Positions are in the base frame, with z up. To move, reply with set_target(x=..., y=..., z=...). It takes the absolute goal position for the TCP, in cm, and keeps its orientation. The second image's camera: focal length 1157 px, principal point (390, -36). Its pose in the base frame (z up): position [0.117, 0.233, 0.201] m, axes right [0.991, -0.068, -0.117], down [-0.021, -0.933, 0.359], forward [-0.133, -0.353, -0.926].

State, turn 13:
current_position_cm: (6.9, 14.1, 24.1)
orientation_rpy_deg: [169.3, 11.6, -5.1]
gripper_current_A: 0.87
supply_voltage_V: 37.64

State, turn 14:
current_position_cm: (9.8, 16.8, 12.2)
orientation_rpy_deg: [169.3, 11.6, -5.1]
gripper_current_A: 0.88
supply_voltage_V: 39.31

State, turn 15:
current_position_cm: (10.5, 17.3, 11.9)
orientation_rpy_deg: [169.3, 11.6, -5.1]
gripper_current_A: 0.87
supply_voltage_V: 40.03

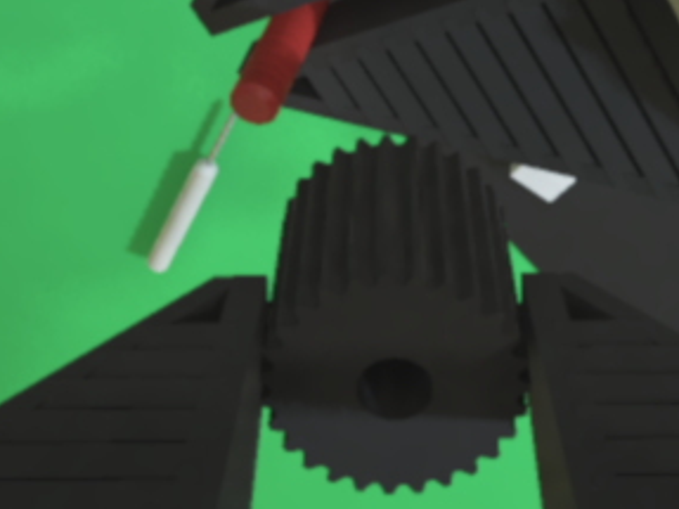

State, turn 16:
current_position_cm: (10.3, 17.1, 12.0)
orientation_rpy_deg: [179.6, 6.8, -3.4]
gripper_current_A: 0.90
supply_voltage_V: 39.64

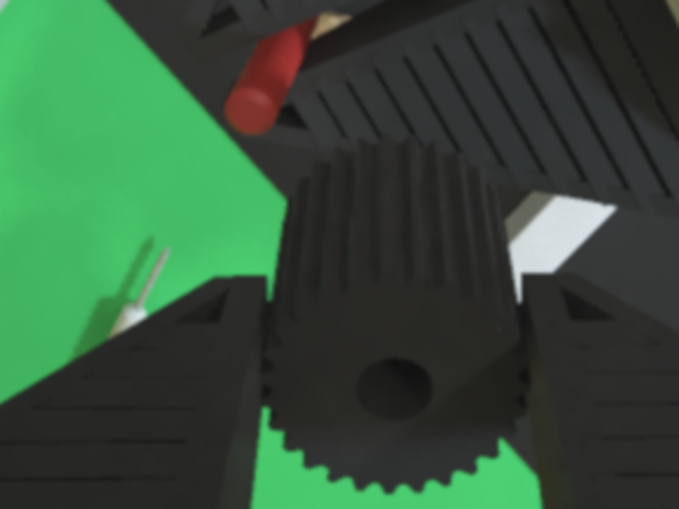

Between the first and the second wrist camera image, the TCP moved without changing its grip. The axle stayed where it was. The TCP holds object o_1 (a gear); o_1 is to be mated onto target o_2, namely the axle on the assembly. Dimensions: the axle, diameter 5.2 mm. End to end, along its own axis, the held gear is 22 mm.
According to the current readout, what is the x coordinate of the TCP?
10.3 cm

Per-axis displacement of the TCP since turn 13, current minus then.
(3.4, 3.0, -12.1)
